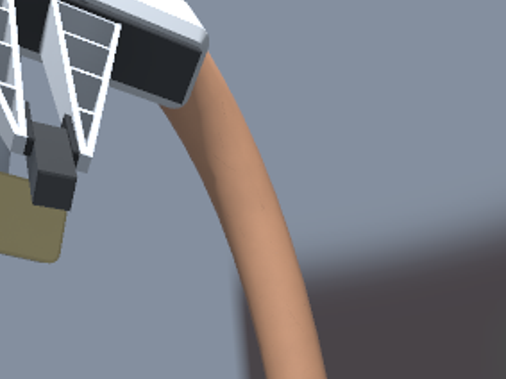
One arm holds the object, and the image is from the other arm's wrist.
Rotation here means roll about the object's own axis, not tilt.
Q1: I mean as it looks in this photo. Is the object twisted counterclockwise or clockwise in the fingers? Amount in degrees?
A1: counterclockwise, 5°
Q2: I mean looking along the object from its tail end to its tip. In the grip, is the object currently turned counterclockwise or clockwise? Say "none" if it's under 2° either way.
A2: clockwise
